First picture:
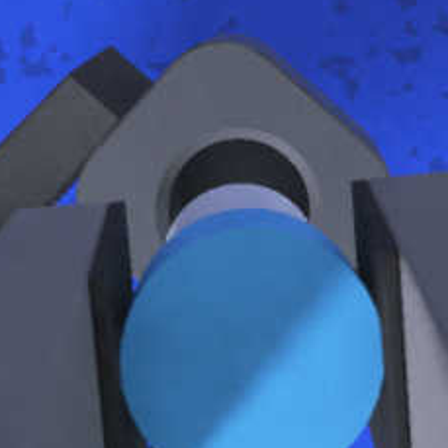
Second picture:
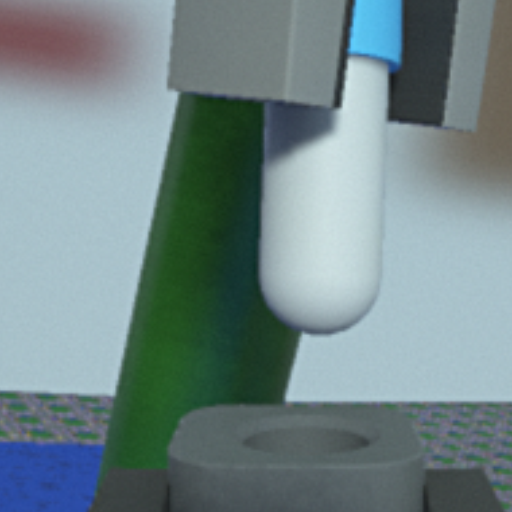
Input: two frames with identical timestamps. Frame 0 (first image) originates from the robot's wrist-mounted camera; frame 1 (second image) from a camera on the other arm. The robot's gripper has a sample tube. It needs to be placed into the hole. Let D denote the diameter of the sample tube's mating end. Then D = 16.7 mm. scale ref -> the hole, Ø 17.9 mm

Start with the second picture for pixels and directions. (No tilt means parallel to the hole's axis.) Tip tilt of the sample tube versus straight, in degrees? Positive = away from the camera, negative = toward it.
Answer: -4°
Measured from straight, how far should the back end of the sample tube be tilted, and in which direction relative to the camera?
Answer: 4°, toward the camera
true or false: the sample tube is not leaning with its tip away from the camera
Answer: true
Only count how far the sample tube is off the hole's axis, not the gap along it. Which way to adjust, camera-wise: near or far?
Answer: Far.
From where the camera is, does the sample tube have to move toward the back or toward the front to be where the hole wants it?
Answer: back
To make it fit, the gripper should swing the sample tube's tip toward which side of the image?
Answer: Right
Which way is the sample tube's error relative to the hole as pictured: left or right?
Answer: Right
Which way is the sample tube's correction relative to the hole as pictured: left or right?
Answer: Left
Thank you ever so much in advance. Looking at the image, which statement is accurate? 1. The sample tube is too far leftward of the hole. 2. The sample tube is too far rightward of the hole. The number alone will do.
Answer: 2
